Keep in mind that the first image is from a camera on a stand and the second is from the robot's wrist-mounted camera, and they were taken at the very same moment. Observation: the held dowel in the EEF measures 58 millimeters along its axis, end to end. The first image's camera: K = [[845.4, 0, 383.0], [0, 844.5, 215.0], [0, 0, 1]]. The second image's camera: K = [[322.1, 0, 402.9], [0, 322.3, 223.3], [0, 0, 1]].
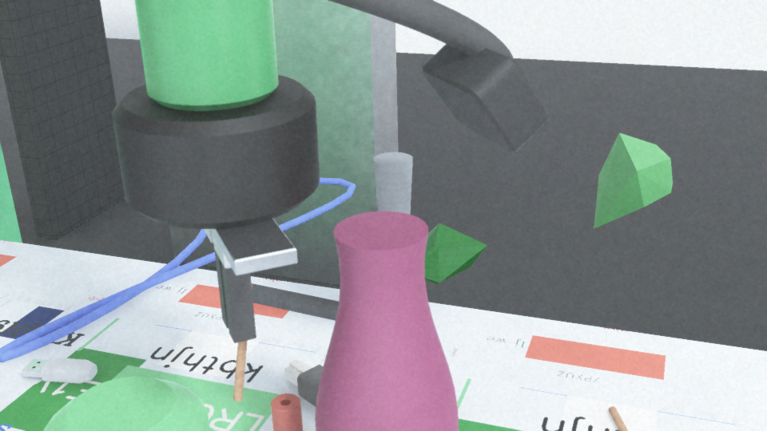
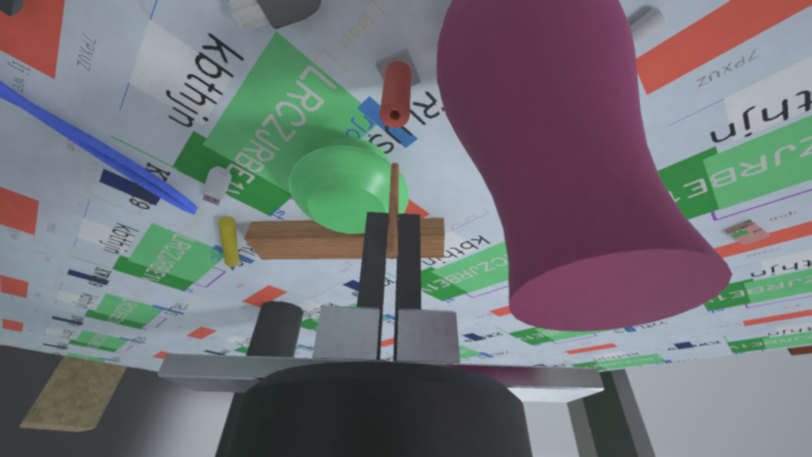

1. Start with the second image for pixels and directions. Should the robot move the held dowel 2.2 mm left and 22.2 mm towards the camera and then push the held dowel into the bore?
Not yet. Tilt the held dowel's back end 9° away from the camera, pivoting on its leading end. Then make that move, and push it straight in.
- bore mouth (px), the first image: (285, 401)
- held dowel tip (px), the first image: (237, 398)
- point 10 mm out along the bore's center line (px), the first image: (284, 383)
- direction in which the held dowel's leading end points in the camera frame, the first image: [-0.13, 0.92, 0.36]
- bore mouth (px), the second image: (394, 115)
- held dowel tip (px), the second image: (395, 166)
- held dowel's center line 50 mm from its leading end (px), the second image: (392, 240)
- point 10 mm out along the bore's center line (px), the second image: (393, 129)
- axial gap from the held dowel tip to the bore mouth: 9.4 mm
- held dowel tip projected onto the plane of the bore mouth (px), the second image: (396, 153)
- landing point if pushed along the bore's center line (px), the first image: (239, 415)
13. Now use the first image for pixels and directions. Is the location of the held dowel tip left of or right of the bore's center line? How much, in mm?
left, 21.5 mm
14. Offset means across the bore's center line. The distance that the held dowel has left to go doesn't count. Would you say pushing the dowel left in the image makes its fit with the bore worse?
Yes
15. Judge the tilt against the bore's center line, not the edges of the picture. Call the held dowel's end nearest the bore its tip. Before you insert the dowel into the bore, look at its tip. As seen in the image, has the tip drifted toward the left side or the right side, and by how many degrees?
The left side, 9 degrees
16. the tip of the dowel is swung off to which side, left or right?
left
